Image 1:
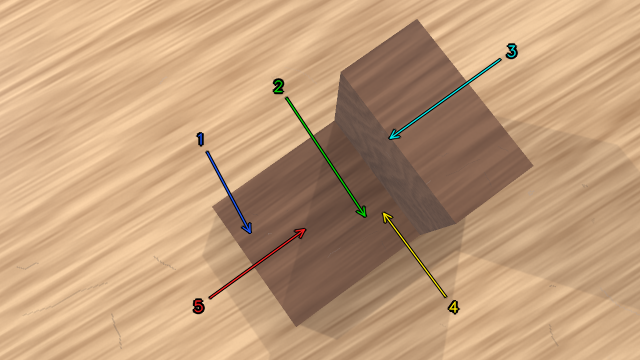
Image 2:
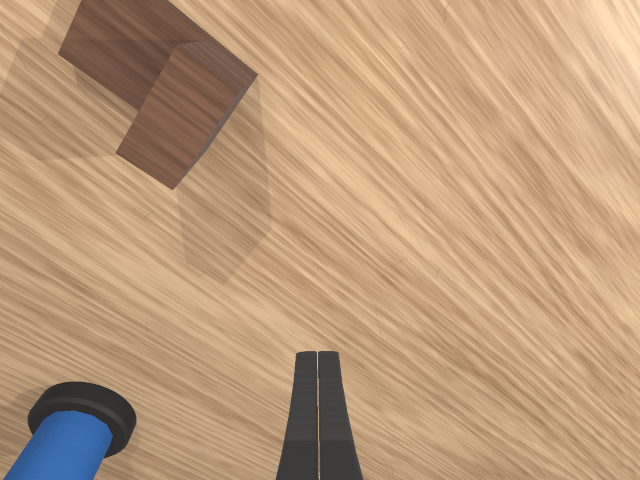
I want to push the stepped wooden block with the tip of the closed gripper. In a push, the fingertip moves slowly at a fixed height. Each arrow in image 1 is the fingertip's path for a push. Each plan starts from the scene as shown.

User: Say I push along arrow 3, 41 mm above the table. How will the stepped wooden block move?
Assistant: It slides, and turns counterclockwise by about 15° (seen from above).

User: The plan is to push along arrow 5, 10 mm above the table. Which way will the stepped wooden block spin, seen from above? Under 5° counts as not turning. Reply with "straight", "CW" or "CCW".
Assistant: straight
